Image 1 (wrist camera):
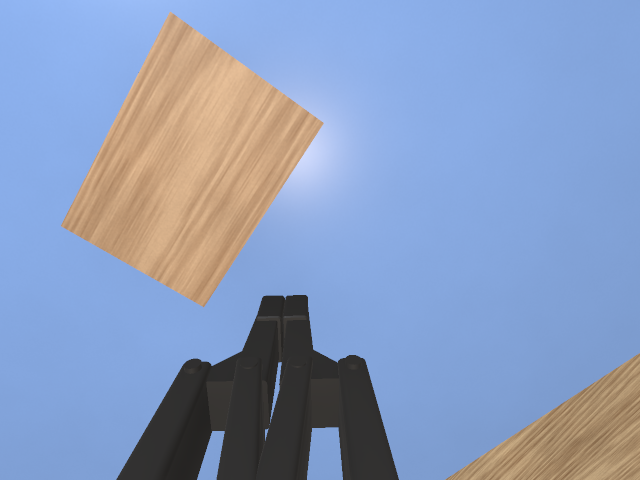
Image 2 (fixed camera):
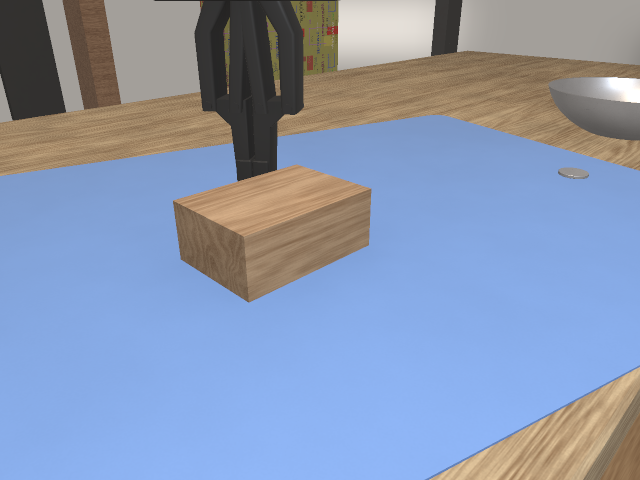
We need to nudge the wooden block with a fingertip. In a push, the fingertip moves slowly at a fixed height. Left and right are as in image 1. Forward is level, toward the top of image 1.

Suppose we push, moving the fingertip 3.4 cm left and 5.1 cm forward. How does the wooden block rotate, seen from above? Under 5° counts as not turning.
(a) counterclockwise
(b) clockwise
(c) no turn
b

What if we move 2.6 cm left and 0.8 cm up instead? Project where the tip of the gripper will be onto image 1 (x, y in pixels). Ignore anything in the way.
(217, 327)
